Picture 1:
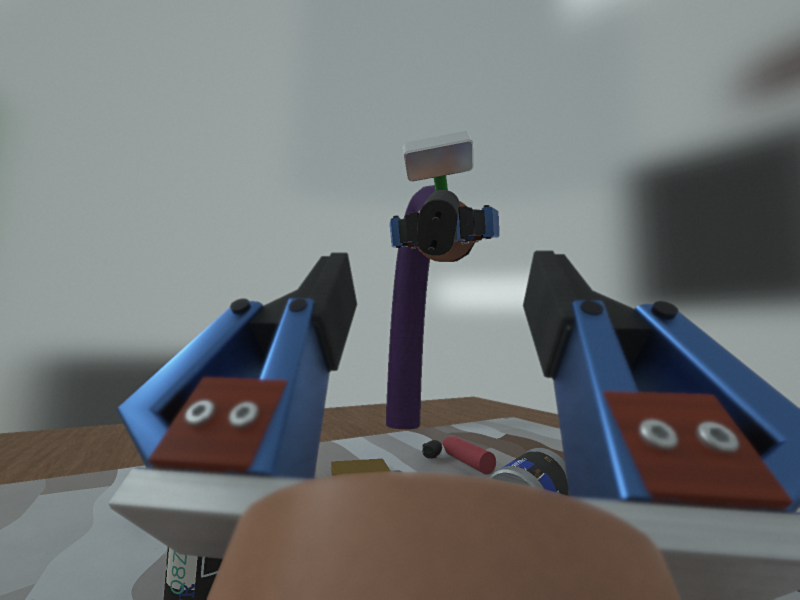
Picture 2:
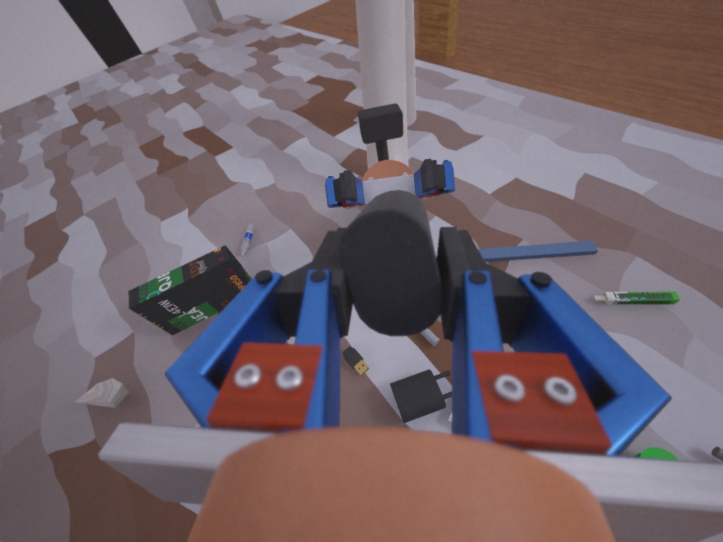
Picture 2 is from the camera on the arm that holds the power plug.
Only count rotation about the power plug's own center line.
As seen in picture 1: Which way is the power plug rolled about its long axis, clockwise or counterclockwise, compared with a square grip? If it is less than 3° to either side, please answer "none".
clockwise
